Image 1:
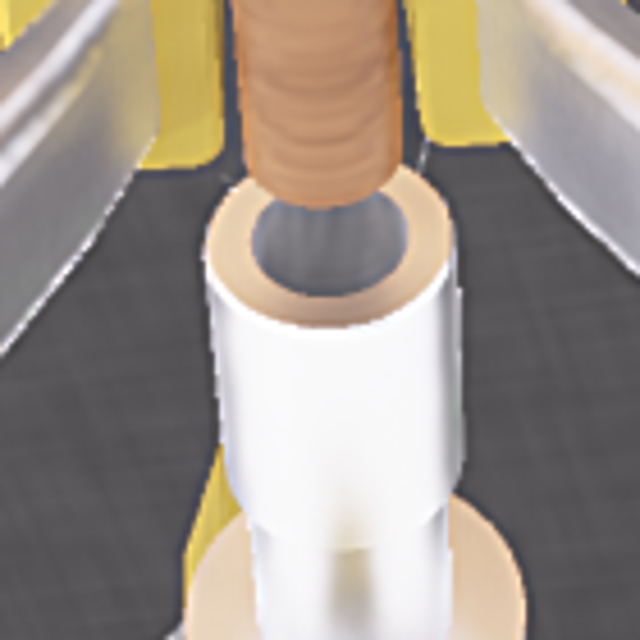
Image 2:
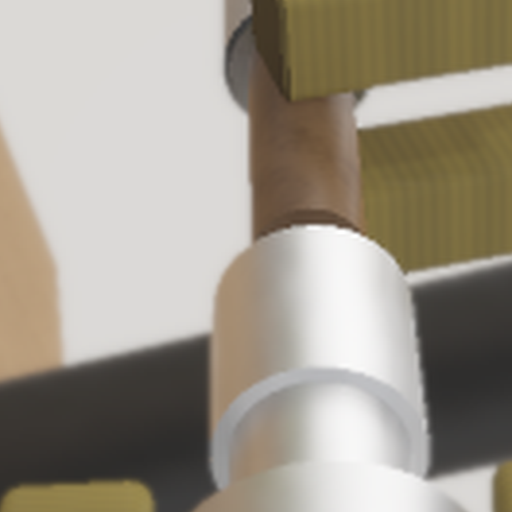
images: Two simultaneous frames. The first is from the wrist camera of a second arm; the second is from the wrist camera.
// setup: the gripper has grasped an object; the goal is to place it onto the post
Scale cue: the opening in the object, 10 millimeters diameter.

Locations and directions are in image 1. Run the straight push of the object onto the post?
Yes. It's lined up and straight, so guide it straight on.
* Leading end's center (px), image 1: (330, 237)
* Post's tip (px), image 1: (324, 149)
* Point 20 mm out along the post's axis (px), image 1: (339, 381)
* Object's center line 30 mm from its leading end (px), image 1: (351, 561)
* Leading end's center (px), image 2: (312, 308)
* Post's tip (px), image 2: (309, 259)
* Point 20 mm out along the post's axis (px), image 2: (317, 403)
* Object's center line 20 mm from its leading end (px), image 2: (320, 463)
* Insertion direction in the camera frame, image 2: [-0.03, -0.55, 0.84]
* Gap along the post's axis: 7.3 mm
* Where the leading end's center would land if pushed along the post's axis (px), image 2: (309, 259)
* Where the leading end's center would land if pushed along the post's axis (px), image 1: (324, 149)
